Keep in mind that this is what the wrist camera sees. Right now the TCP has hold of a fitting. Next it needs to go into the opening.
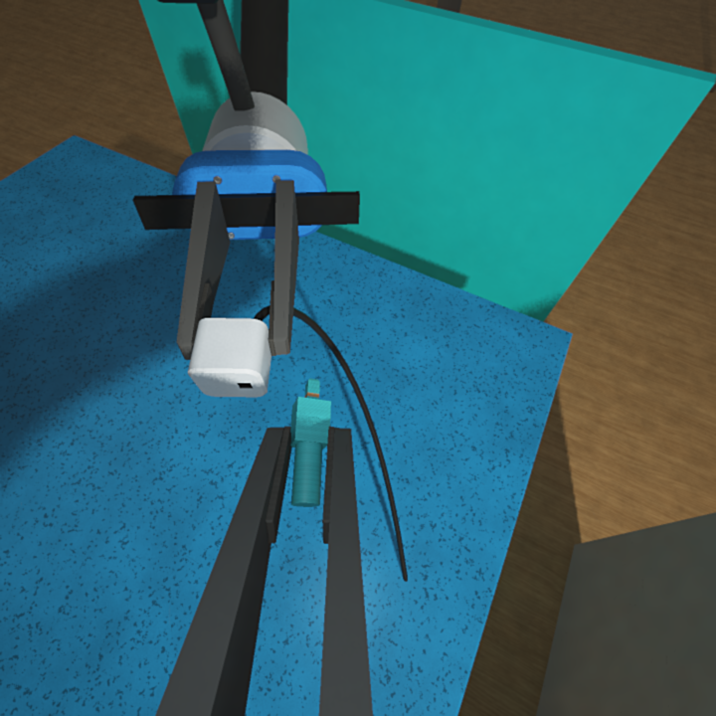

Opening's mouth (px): [245, 385]
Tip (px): [312, 380]
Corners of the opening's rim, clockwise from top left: [237, 382], [249, 383], [252, 388], [240, 387]
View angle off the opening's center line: 67 degrees
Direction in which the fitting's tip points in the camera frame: [0.00, -0.88, 0.47]
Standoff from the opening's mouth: 0.1 mm
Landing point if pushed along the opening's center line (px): [312, 380]
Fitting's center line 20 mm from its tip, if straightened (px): [310, 428]
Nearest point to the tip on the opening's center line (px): [245, 385]
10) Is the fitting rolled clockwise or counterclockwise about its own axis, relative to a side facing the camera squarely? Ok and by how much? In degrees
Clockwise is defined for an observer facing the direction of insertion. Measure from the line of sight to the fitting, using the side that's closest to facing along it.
Unclear from this view: probably between 29 degrees clockwise and 11 degrees counterclockwise. I'd look again from closer, or from another side.
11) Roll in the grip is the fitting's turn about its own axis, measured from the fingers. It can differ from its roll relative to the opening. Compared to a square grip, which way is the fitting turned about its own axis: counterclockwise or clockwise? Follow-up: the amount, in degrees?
Unclear from this view: probably between 49 degrees clockwise and 9 degrees clockwise. A closer look or another angle would help.
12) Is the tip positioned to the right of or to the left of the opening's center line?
Right
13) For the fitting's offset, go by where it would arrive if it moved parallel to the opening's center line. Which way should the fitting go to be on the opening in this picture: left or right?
left
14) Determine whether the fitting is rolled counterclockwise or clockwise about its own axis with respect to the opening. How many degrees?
Unclear from this view: probably between 46 degrees clockwise and 6 degrees clockwise. A closer look or another angle would help.
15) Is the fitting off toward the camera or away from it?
toward
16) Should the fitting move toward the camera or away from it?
away
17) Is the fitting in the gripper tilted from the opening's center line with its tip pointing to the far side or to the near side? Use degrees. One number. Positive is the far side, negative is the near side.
0
